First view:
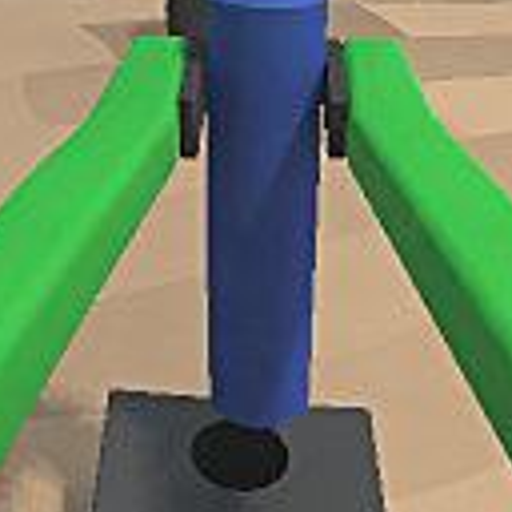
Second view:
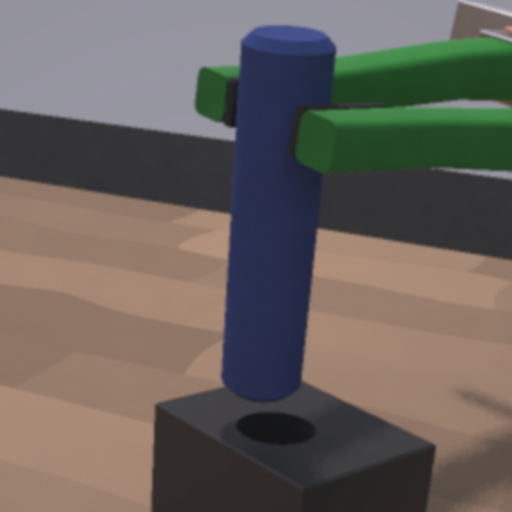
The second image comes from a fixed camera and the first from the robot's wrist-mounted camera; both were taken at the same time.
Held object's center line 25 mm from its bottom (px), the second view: (269, 280)
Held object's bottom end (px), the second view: (260, 386)
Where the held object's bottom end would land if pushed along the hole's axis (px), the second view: (257, 426)
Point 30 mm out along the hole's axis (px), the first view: (257, 322)
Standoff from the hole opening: 1.0 cm
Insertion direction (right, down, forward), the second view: [-0.07, 0.91, 0.41]
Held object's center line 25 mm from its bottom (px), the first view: (260, 280)
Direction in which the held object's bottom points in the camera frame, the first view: [-0.06, 0.89, 0.44]
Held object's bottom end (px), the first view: (259, 403)
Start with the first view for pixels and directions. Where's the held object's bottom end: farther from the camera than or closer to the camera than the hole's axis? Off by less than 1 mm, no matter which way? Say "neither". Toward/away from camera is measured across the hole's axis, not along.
Farther
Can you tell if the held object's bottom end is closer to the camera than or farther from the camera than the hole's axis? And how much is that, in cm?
0.4 cm farther
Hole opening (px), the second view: (276, 427)
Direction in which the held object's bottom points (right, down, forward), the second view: [-0.06, 0.85, 0.52]
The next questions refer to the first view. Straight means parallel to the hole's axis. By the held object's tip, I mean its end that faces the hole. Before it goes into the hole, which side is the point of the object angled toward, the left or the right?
It's angled toward the right.
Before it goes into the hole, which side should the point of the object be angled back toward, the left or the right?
It should be angled back toward the left.
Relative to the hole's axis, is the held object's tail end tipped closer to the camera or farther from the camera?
Farther
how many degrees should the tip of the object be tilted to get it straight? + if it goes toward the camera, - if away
-5°
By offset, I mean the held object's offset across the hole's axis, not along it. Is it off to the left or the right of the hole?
right
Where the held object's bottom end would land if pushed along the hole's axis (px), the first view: (254, 441)
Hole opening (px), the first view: (239, 453)
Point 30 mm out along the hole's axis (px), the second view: (288, 297)
